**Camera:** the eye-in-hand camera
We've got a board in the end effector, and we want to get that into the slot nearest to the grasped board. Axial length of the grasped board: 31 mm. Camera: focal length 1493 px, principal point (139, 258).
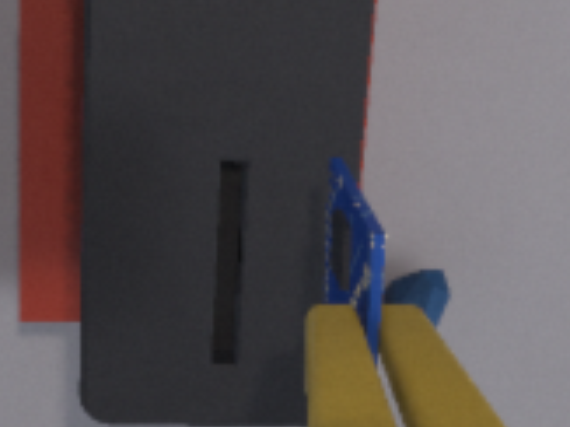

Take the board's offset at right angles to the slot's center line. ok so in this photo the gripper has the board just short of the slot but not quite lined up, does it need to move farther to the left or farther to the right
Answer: farther to the left
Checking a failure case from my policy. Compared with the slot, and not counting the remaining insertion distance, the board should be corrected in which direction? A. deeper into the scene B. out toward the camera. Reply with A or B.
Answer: A
